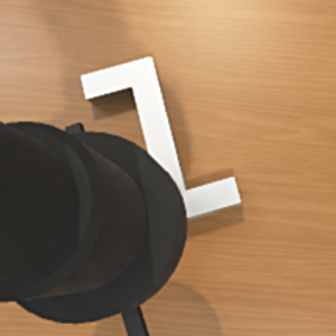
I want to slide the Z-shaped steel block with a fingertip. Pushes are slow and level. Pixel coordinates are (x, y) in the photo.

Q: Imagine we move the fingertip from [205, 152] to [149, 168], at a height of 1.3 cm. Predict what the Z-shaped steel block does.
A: It slides, and turns clockwise by about 20° (seen from above).
